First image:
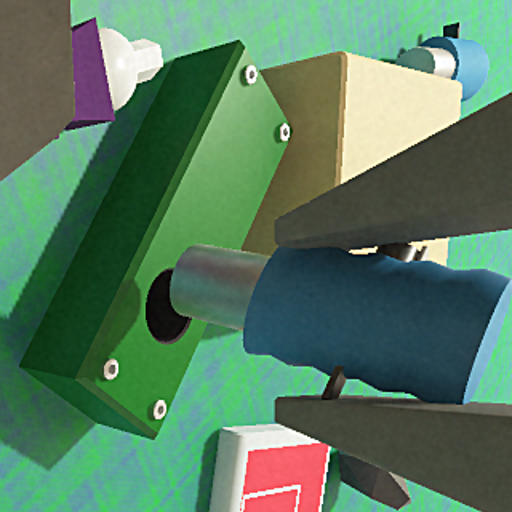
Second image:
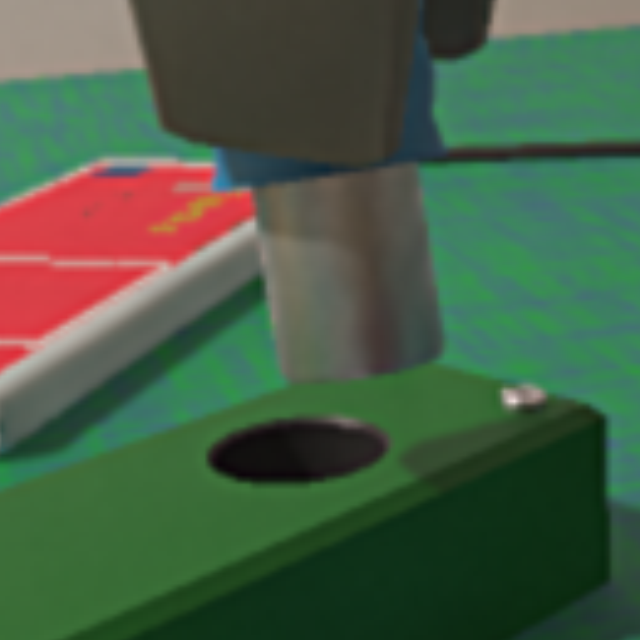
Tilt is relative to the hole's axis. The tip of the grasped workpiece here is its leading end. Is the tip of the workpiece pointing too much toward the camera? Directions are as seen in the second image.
Yes
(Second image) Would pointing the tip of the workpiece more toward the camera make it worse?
Yes
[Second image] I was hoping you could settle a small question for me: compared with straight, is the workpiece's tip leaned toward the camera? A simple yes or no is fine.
Yes
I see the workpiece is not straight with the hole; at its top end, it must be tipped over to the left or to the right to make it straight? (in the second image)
It must be tipped to the right.
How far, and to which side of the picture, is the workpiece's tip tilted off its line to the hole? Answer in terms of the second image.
5.1° to the right
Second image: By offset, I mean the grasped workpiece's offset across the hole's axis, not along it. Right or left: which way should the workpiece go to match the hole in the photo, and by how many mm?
Left, 6 mm
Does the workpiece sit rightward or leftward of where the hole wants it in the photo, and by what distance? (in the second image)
Rightward, 6 mm
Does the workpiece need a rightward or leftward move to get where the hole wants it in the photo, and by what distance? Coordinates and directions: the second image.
Leftward, 6 mm
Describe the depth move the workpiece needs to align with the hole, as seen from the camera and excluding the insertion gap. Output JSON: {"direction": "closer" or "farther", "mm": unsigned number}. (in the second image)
{"direction": "farther", "mm": 8}
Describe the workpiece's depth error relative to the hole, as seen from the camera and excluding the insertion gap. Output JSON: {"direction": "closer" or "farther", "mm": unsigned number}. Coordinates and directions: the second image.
{"direction": "closer", "mm": 8}
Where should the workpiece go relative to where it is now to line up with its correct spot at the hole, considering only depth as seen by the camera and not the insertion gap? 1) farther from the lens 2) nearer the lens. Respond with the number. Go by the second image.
1
